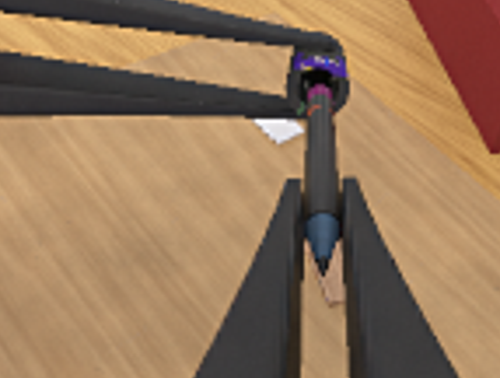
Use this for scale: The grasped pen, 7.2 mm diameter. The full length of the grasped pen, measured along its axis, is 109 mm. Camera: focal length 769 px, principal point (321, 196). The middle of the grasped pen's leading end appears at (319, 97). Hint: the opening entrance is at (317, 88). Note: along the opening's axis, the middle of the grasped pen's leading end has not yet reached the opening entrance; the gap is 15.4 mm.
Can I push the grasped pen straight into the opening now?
Yes. It's lined up and straight, so push it straight in.

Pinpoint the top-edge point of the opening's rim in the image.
(317, 68)

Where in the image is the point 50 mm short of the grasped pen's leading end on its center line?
(320, 152)

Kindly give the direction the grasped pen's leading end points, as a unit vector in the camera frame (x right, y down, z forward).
[-0.01, -0.37, 0.93]

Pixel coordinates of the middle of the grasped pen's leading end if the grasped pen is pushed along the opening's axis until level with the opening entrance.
(320, 84)
